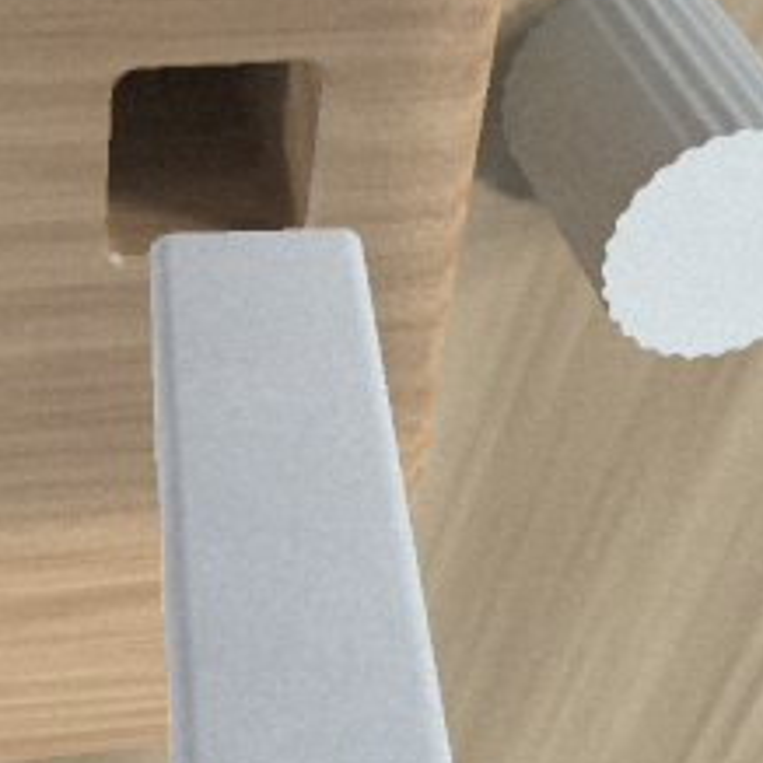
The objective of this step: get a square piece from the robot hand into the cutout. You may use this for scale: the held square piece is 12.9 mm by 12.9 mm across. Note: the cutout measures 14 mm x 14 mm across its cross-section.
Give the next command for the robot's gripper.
Tilt the square piece's rear end 9.0 deg right and 4.1 deg away from the camera, pivoting on its leading end. Twist it 4.4 deg clockwise, as seen from its rear end. Shift the square piece 1.2 mm right and 2.5 mm towards the camera. Then guide it straight in.
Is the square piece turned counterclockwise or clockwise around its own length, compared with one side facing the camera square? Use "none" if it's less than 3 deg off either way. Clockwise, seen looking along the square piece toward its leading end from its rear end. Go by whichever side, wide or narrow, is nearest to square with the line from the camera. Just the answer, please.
Clockwise
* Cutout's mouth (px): (213, 165)
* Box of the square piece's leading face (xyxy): [160, 231, 348, 391]
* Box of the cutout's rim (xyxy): [105, 63, 327, 262]
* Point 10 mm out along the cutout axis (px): (248, 248)
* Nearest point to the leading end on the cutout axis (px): (259, 276)
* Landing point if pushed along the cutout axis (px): (208, 201)
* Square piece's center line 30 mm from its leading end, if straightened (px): (383, 633)
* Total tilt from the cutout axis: 9.8 deg
